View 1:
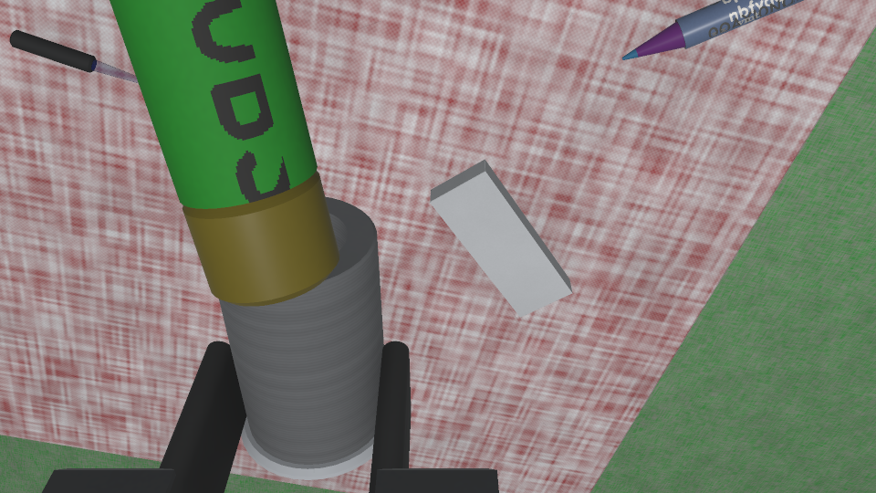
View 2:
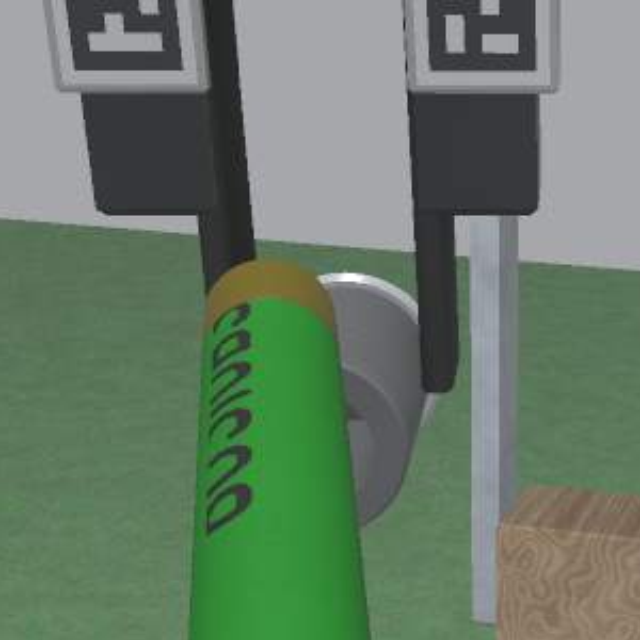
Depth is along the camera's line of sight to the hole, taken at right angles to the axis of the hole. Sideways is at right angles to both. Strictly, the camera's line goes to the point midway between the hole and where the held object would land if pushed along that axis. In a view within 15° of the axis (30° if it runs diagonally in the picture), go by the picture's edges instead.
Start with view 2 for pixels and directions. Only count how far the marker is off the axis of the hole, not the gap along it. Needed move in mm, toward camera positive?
-13.8 mm

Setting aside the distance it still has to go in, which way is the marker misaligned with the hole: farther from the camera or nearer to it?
Nearer

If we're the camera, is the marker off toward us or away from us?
toward us

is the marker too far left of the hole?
yes

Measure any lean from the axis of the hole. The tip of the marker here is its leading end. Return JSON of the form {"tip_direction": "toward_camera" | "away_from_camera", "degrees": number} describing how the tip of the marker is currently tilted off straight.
{"tip_direction": "toward_camera", "degrees": 4}

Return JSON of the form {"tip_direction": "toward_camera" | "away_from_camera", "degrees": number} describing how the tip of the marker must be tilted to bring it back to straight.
{"tip_direction": "away_from_camera", "degrees": 4}

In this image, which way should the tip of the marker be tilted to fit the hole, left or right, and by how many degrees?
Right, 13 degrees

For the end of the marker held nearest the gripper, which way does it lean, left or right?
right

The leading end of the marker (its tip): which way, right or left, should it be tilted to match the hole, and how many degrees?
Right, 13°
